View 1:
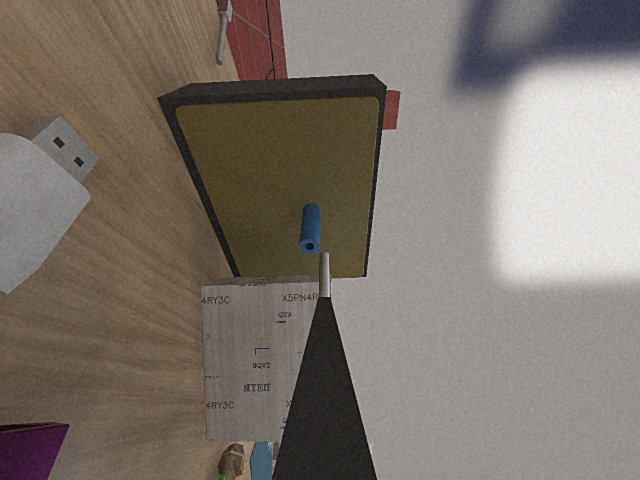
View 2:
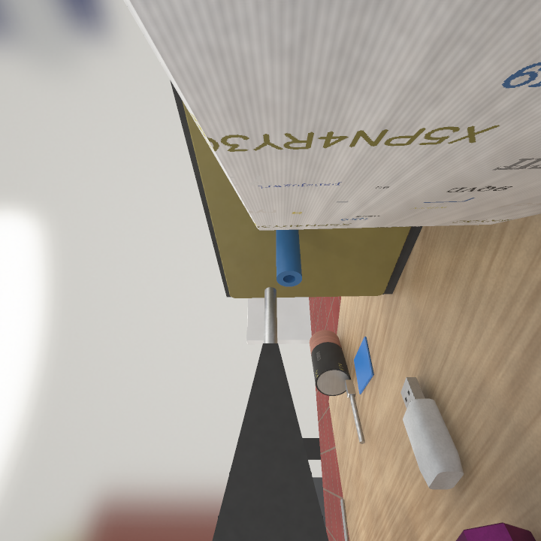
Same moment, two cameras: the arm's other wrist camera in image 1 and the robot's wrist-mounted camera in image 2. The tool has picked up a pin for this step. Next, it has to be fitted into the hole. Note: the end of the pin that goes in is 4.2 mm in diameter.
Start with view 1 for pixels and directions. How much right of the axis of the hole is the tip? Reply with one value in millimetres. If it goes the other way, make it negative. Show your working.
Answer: Tip at (324, 254), hole at (309, 246)
Gap along the axis ≈ 5.4 mm
Pushed straight in, it lands at (324, 246)
Its miss has a component of 14.8 px right
Scale that way ≈ 2.21 px/mm
Offset = 14.8 / 2.21 = 6.7 mm
Answer: 6.7
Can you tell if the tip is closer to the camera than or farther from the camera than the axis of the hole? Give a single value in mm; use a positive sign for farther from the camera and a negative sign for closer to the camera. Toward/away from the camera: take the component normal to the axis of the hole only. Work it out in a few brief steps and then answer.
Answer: View 1: tip at (324, 254), hole at (309, 246)
View 2: tip at (270, 291), hole at (289, 279)
Let g be the gap along the axis, d the offset away from view 1's camera, and s the offset to the right in view 1
s ≈ 6.7 mm
In view 1 it looks 3.2 mm out along the axis: 0.68 g + 0.73 d - 0.03 s = 3.2
In view 2 it looks 4.0 mm out along the axis: 0.78 g - 0.62 d - 0.07 s = 4.0
Solving: g = 5.4 mm, d = -0.4 mm
Answer: -0.4
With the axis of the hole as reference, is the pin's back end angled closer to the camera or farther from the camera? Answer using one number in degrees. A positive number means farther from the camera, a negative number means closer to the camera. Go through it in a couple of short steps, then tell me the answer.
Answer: If it were straight, the pin would be seen about 45° from end-on
It's seen about 49° from end-on
Its back end leans 49 - 45 = 4° farther from the camera, so its tip points closer to the camera
Answer: 4
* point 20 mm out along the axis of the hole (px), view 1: (307, 281)
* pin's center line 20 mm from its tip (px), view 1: (324, 294)
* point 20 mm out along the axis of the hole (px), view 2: (291, 328)
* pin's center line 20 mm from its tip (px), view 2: (270, 341)
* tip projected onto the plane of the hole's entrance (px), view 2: (270, 278)
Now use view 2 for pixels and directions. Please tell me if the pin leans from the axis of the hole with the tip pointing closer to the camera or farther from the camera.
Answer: farther
